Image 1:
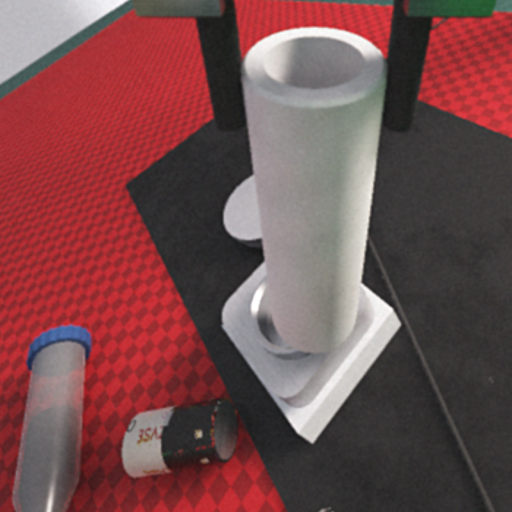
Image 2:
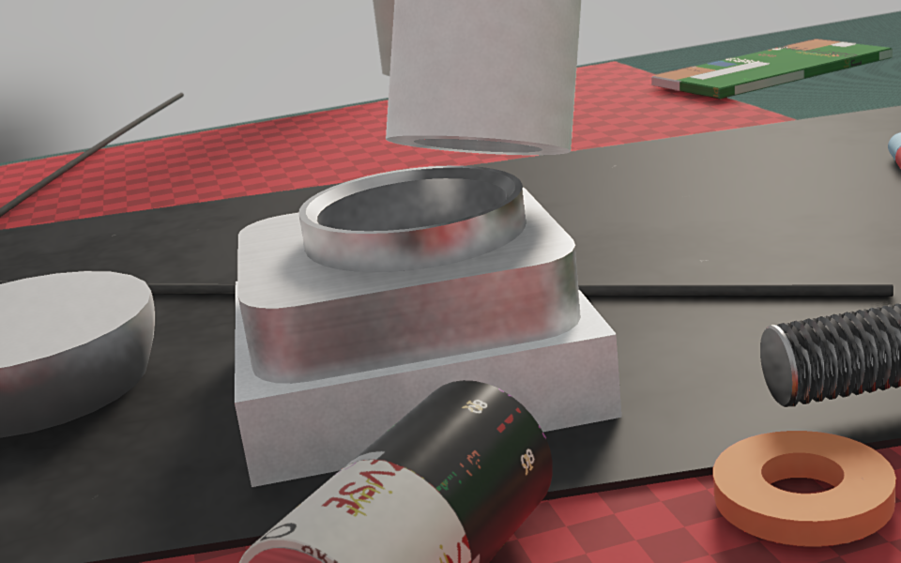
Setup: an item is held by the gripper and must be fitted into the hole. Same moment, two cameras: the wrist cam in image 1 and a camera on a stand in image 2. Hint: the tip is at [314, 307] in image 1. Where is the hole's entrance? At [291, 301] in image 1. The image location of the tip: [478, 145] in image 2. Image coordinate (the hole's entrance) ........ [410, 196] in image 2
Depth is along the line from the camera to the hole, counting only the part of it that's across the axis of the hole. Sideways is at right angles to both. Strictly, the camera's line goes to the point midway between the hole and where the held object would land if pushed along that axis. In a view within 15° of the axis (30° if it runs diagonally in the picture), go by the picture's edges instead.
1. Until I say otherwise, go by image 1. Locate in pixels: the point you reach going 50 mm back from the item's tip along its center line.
[314, 244]
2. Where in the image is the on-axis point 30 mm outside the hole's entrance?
[266, 272]
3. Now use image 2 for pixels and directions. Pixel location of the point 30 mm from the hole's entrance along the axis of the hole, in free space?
[391, 55]
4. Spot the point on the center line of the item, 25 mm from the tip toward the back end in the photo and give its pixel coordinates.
[485, 29]
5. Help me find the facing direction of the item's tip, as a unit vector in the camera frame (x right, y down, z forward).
[-0.07, 1.00, 0.04]
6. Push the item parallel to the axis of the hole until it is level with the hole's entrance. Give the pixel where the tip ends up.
[481, 178]
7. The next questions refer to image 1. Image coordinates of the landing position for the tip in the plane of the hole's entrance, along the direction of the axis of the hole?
[319, 314]
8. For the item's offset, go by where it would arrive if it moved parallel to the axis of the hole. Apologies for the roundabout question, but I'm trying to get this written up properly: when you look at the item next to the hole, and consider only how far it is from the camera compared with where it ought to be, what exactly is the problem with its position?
It's too close to the camera
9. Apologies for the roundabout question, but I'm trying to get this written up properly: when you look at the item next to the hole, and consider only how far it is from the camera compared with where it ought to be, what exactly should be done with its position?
Move it farther from the camera
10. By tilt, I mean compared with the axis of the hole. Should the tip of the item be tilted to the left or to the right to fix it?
The tip should be tilted to the right.
